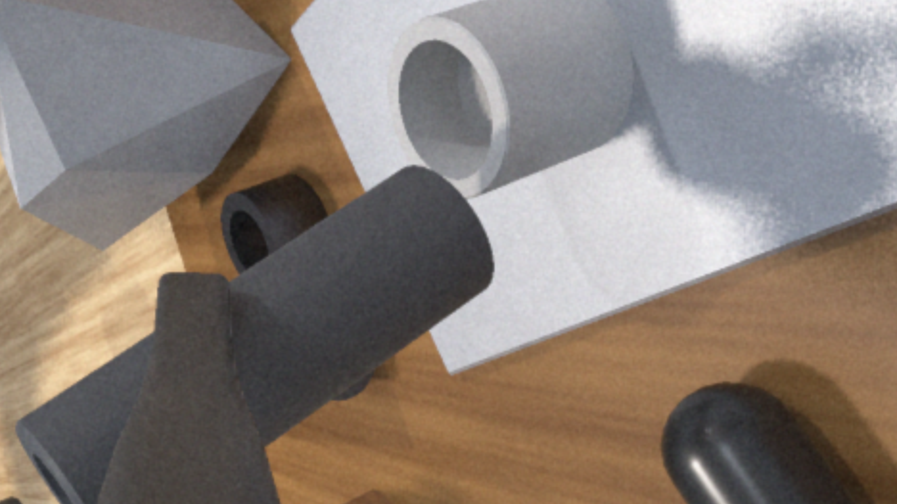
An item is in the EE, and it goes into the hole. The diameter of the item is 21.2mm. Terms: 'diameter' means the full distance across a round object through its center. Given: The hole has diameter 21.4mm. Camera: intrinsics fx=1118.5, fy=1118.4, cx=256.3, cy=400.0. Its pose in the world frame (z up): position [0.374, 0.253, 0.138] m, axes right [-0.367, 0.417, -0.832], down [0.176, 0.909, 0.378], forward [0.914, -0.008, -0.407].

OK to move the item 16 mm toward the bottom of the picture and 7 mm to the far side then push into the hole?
Not yet. That move goes the wrong way. Swing the item's rear end 11° toward the top of the picture and 6° to the near side, pivoting on its leading end. Shift the item 16 mm toward the top of the picture and 7 mm to the far side. Then push it straight in.
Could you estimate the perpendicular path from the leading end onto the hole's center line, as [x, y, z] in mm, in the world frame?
[4.6, -17.2, 0.0]
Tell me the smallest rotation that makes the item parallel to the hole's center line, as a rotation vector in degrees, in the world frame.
[10, -8, 0]
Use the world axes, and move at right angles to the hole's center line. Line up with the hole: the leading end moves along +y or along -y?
-y
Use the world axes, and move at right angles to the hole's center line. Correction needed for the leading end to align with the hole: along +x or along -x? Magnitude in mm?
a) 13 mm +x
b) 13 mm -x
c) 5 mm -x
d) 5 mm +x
d
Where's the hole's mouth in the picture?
(443, 111)
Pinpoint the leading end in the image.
(441, 230)
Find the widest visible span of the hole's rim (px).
143
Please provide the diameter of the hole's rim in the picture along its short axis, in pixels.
88
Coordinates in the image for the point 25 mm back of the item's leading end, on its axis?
(306, 323)
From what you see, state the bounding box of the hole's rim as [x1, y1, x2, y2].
[398, 39, 492, 179]
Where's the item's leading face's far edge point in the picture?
(406, 239)
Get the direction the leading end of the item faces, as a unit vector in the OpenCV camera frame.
[0.79, -0.55, 0.28]
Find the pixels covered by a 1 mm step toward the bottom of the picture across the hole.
6.7
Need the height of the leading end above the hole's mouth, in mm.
13
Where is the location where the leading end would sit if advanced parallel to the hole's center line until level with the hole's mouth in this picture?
(508, 203)
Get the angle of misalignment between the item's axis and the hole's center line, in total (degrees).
13
